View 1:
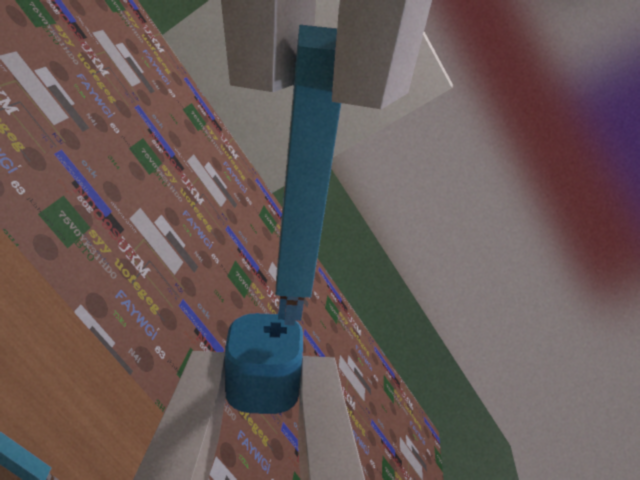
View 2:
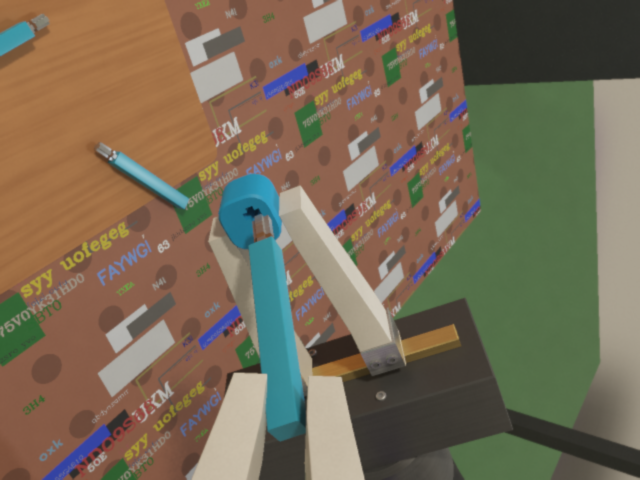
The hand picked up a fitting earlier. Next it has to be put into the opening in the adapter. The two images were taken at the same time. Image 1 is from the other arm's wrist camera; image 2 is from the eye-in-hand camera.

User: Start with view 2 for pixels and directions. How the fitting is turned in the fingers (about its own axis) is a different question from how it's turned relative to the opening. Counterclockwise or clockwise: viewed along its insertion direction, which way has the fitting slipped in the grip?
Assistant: It has slipped counterclockwise in the grip.
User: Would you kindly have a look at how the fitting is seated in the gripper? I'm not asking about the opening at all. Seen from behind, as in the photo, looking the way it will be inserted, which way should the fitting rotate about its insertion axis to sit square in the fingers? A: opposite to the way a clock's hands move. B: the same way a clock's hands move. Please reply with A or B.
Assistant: B
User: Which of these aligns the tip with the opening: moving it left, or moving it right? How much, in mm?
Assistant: 3.8 mm left
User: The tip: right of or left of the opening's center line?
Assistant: right
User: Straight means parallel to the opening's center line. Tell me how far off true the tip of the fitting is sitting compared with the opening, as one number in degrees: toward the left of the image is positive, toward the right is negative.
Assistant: 9°
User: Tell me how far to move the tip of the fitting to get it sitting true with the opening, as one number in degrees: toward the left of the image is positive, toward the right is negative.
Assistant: -9°
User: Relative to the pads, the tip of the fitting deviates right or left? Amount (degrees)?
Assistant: 10° left
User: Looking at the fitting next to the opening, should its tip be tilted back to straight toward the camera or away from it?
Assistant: Its tip should be tilted back away from the camera.
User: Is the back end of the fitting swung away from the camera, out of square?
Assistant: Yes
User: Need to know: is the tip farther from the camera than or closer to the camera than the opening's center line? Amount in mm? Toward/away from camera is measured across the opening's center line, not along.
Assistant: 1.4 mm closer
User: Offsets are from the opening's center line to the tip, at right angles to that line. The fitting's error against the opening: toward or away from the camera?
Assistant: Toward
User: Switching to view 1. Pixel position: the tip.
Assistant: [289, 316]
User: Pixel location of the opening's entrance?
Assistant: [275, 329]
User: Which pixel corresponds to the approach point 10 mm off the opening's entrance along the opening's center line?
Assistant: [276, 302]
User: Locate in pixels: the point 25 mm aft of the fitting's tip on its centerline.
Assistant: [296, 256]
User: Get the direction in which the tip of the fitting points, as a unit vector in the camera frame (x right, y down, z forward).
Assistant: [-0.11, 0.70, 0.70]
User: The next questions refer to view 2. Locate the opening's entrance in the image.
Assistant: [252, 214]
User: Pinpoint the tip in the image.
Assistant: [261, 220]
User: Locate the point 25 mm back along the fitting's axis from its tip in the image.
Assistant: [268, 270]
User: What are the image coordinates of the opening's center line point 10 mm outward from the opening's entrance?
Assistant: [250, 228]
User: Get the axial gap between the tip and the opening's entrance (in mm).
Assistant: 5.8
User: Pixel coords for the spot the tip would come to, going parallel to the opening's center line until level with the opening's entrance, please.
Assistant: [262, 212]
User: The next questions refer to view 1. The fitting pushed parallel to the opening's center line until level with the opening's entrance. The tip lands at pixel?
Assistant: [288, 332]
